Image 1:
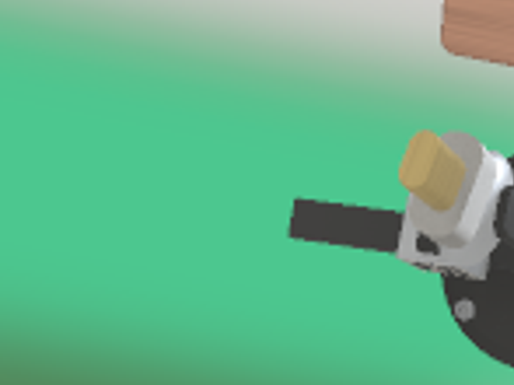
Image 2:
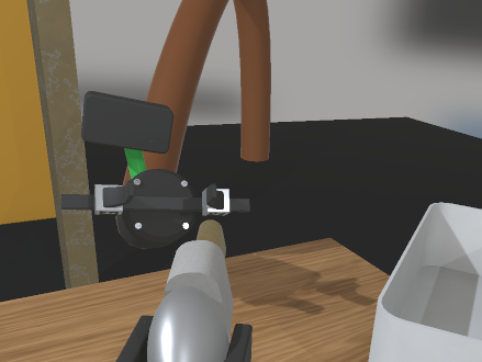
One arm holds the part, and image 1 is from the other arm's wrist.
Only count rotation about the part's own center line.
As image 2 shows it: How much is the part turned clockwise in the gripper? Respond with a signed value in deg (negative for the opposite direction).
-10

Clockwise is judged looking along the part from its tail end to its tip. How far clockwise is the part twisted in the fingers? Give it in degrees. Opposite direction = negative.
-10

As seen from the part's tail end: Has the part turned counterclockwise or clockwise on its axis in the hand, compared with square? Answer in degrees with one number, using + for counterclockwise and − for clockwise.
10
